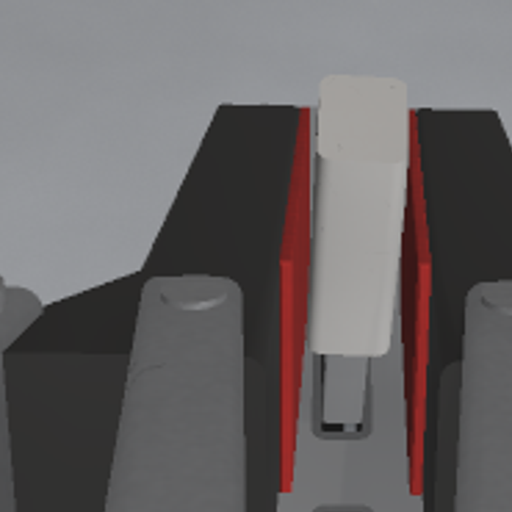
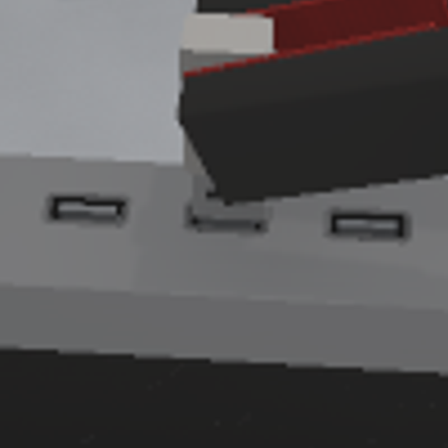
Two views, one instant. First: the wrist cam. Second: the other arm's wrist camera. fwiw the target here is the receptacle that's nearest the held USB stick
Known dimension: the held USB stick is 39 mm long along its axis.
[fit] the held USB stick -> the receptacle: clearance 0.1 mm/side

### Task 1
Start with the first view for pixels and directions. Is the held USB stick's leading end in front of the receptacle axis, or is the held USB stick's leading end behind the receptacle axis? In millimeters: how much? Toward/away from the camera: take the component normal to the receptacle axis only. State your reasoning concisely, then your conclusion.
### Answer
The first view: bottom at (342, 384), receptacle at (341, 390)
The second view: bottom at (230, 209), receptacle at (226, 217)
Let g be the gap along the axis, d the offset away from the first view's camera, and s the offset to the right in the first view
s ≈ 0.1 mm
In the first view it looks 0.7 mm out along the axis: 0.65 g + 0.76 d = 0.7
In the second view it looks 0.7 mm across the axis (right is positive): -0.99 d + 0.11 s = 0.7
Solving: g = 1.9 mm, d = -0.7 mm
Final answer: in front, 0.7 mm

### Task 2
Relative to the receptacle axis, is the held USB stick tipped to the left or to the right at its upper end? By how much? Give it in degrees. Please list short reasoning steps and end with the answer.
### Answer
Bottom at (342, 384)
30 mm back along its center line: (357, 187)
If it were straight, that would be at (344, 189)
The difference has a component of 13.0 px to the right
At about 9.87 px/mm, that's 13.0 / 9.87 = 1.3 mm
Its upper end leans asin(1.3 / 30) = 2° that way, so its bottom points to the left
Final answer: right, 2°
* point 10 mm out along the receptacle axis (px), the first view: (342, 332)
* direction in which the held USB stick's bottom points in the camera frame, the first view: [-0.07, 0.74, 0.67]
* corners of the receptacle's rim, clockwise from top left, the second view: (191, 204), (264, 208), (262, 230), (188, 226)
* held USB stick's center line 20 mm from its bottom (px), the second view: (228, 122)
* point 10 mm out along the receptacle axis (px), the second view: (226, 176)
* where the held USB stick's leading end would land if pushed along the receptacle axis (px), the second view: (230, 217)
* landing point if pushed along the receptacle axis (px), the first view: (342, 395)
